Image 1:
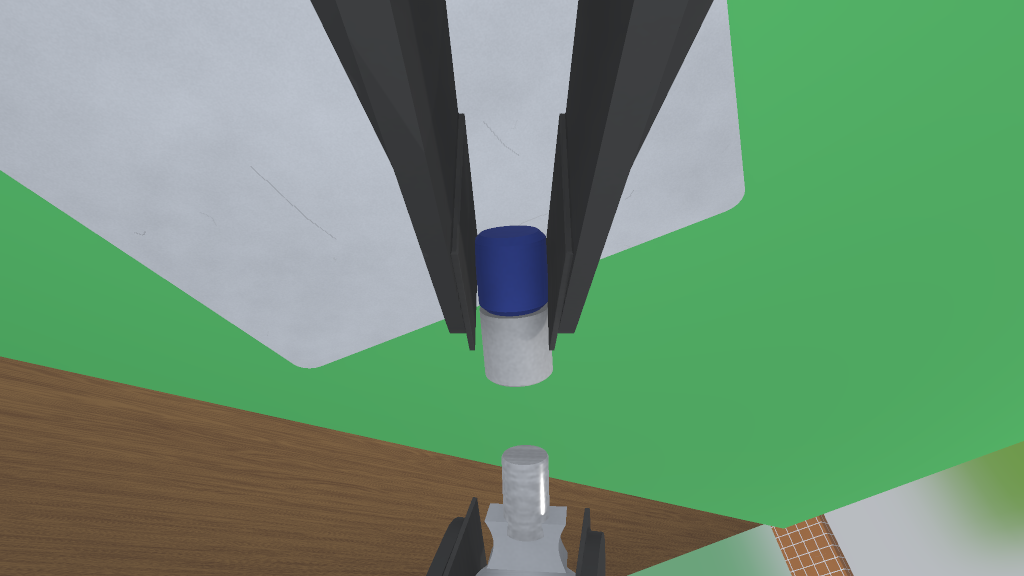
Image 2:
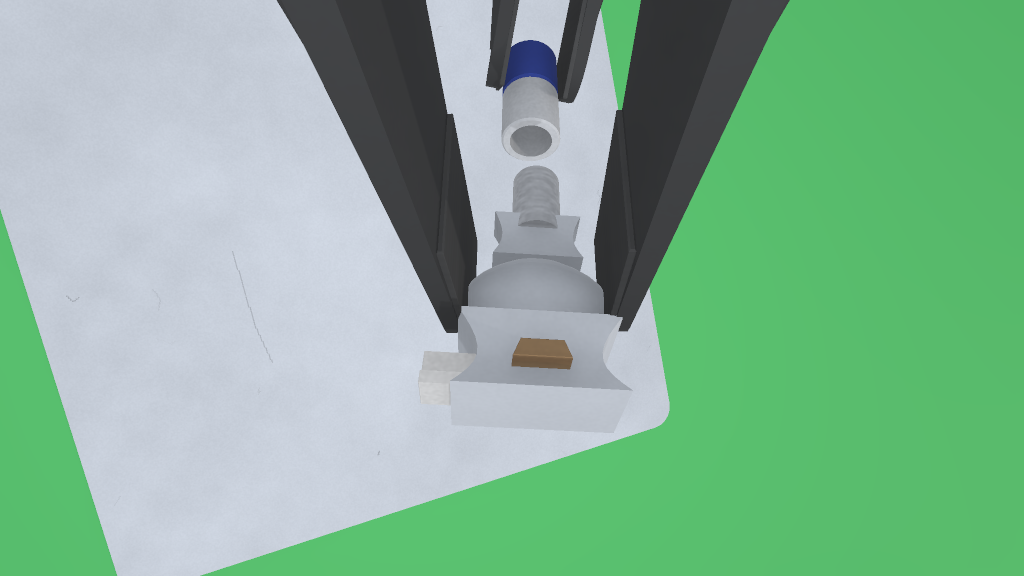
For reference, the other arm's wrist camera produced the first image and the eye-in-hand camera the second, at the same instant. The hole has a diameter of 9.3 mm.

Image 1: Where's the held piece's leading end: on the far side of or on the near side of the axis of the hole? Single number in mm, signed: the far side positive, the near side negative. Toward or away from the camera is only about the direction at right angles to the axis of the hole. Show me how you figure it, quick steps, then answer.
Image 1: tip at [524, 454], hole at [519, 372]
Image 2: tip at [536, 182], hole at [530, 141]
Let g be the gap along the axis, d the offset away from image 1's camera, and s the offset to the right in image 1
s ≈ -0.1 mm
In image 1 it looks 15.8 mm out along the axis: 0.9 g - 0.43 d = 15.8
In image 2 it looks 8.0 mm out along the axis: 0.7 g + 0.69 d + 0.17 s = 8.0
Solving: g = 15.6 mm, d = -4.2 mm
Final answer: -4.2
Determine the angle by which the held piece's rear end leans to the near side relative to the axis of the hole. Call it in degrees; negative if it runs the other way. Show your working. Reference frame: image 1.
Tip at [524, 454]
20 mm back along its center line: [527, 548]
If it were straight, that would be at [531, 539]
The difference has a component of 9.3 px to the near side
At about 3.57 px/mm, that's 9.3 / 3.57 = 2.6 mm
Its rear end leans asin(2.6 / 20) = 7° that way, so its tip points to the far side
Final answer: +7
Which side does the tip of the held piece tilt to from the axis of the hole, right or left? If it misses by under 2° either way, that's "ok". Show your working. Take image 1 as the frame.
Tip at [524, 454]
20 mm back along its center line: [527, 548]
If it were straight, that would be at [531, 539]
The difference has a component of 4.3 px left
At about 4.96 px/mm, that's 4.3 / 4.96 = 0.9 mm
Its rear end leans asin(0.9 / 20) = 3° that way, so its tip points right
Final answer: right
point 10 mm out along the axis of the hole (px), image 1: [522, 418]
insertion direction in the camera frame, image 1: [-0.07, -0.95, -0.29]
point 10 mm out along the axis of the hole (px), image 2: [531, 175]
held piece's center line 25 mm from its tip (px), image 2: [536, 277]
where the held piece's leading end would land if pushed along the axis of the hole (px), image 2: [535, 127]
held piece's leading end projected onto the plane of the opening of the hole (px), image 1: [519, 381]
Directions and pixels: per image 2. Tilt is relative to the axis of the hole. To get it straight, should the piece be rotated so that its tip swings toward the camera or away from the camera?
Toward the camera
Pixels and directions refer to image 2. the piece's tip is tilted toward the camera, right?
no
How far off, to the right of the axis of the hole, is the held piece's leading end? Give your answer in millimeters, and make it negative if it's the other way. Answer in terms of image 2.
+1.0
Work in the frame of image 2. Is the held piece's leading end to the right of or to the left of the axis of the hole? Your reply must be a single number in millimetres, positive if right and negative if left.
+1.0
